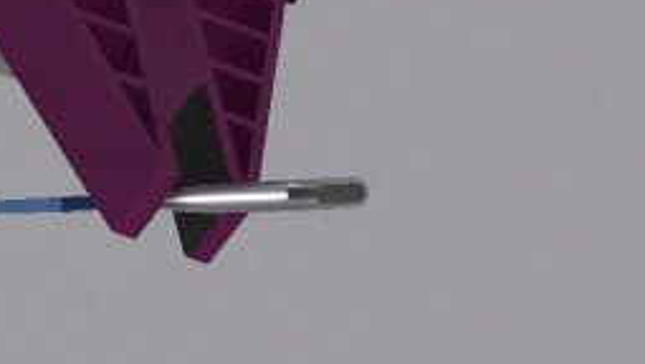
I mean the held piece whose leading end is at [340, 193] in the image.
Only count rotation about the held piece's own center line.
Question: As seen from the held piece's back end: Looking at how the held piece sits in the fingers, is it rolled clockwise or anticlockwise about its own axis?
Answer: Clockwise
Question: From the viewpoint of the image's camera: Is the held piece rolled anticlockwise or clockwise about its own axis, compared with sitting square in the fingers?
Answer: Anticlockwise
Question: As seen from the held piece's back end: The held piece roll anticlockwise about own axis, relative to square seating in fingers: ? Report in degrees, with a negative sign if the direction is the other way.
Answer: -20
